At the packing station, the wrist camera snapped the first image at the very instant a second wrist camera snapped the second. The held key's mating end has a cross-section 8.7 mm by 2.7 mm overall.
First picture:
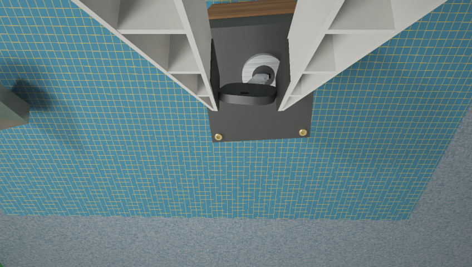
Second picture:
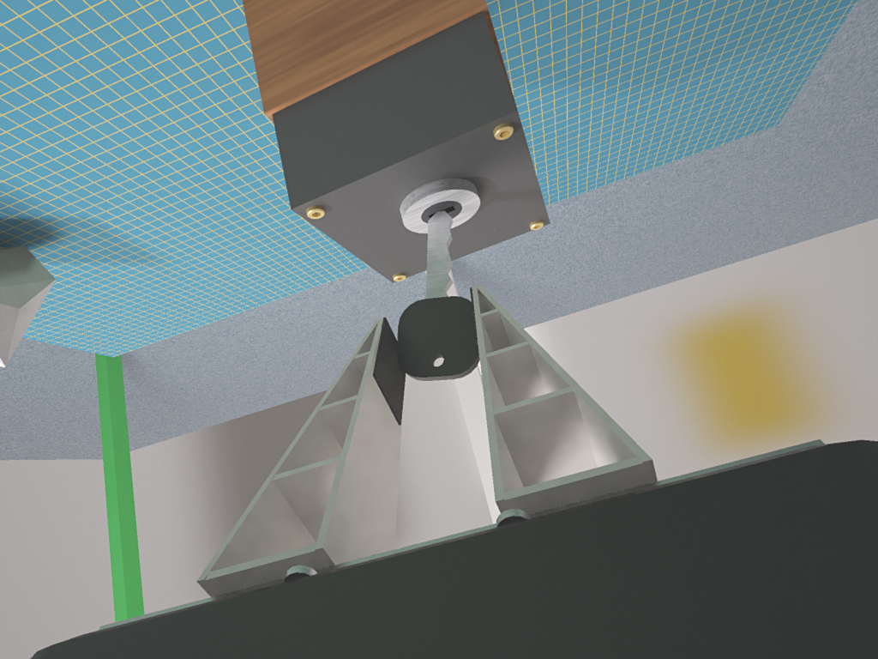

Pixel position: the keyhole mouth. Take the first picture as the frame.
[263, 76]

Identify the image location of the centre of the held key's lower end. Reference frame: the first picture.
[263, 75]

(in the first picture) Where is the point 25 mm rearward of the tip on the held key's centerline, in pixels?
[256, 83]

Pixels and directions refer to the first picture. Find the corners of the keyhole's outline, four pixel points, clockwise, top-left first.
[256, 74], [270, 73], [270, 78], [256, 79]

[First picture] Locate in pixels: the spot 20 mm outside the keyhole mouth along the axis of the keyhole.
[265, 88]

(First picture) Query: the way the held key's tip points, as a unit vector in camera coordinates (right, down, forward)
[0.24, -0.38, 0.89]

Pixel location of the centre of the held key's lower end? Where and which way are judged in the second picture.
[441, 213]

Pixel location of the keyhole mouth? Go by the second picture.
[441, 212]

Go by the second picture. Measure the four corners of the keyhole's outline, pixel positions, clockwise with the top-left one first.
[427, 215], [452, 205], [455, 209], [430, 219]

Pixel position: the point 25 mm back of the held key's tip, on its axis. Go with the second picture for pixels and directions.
[440, 278]

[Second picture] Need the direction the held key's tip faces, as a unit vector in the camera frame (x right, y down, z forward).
[0.02, -0.93, 0.38]

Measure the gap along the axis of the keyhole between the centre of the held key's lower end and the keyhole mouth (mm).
0.7 mm

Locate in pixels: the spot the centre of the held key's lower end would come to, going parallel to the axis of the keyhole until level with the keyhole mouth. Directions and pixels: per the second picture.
[441, 211]

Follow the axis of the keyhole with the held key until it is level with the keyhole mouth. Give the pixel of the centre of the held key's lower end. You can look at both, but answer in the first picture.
[263, 75]

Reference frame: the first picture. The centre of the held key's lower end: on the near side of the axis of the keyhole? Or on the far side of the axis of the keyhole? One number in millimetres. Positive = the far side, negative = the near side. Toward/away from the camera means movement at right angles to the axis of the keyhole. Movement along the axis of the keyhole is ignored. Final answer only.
-0.6

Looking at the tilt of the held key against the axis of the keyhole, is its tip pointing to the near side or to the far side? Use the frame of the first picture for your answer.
far side

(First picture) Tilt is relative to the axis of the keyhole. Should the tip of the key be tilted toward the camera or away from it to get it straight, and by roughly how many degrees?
Toward the camera, 12.4°

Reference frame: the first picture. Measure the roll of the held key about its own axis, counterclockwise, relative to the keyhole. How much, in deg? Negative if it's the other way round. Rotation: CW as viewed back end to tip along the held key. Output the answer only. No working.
-4.0

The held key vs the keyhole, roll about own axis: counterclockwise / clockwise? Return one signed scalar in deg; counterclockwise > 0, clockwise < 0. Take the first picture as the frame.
-4.0

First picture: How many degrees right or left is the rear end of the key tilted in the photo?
10.9° left.

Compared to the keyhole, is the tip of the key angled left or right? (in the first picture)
Right.

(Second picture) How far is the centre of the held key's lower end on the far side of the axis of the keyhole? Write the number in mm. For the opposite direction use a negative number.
-0.6

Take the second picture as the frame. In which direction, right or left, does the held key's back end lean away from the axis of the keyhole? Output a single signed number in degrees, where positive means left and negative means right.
+14.4

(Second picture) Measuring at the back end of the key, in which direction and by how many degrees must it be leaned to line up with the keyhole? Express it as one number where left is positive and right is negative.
-14.4°
